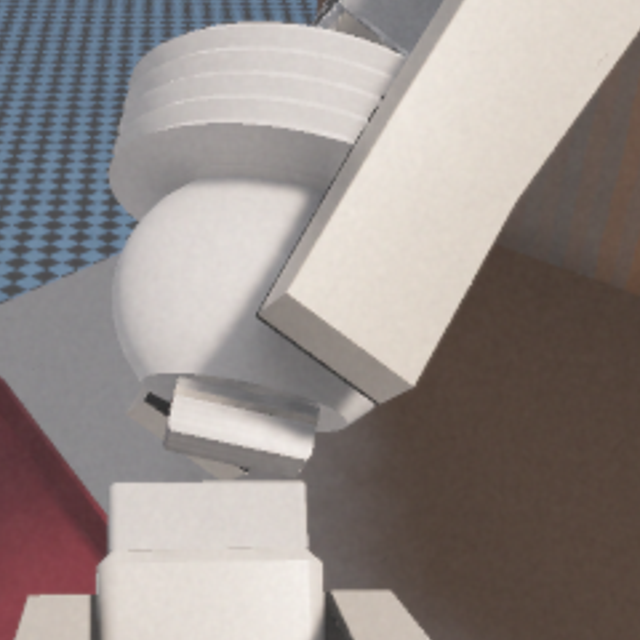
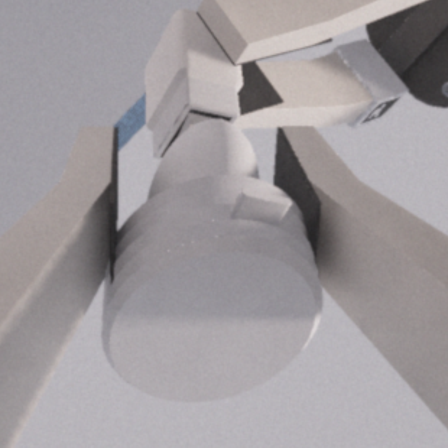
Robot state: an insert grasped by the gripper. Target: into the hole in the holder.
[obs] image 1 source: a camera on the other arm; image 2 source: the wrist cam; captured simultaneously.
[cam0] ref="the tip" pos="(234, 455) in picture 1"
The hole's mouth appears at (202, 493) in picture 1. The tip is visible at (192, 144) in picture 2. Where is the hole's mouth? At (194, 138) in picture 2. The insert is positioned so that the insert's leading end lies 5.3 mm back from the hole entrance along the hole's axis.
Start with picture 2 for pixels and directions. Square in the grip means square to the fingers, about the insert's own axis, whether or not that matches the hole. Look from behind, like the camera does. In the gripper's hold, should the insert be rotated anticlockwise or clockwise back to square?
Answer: It should be rotated anticlockwise by 17 degrees.

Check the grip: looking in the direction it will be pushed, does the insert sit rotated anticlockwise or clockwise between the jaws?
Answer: It sits rotated clockwise between the jaws.

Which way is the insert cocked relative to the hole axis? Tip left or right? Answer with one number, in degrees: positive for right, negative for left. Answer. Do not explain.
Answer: -1

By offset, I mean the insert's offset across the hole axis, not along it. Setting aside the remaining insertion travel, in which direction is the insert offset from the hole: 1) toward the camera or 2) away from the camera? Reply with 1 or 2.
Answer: 1

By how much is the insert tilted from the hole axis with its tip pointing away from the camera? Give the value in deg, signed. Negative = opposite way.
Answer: 14

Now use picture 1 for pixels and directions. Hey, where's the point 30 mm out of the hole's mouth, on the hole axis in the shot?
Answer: (196, 253)

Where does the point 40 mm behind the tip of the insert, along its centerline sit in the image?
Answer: (291, 166)

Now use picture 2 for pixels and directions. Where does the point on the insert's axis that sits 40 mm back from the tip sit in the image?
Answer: (206, 292)

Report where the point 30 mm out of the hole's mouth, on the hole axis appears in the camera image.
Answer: (203, 257)

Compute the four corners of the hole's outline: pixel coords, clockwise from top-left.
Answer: (191, 109), (230, 118), (198, 163), (161, 156)

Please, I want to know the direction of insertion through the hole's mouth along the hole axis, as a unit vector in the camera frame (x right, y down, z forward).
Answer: [-0.01, -0.77, 0.63]

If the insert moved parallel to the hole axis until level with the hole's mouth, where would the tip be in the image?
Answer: (191, 125)

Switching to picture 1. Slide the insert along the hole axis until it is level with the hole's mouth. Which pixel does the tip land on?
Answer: (235, 497)
